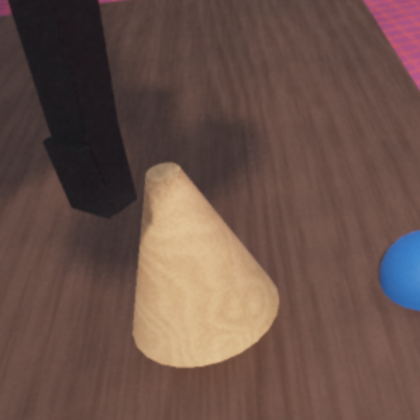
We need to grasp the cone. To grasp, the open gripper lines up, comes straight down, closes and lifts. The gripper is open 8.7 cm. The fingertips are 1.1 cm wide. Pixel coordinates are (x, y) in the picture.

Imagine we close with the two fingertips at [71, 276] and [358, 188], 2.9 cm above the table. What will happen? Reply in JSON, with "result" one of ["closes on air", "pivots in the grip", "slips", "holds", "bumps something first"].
{"result": "holds"}
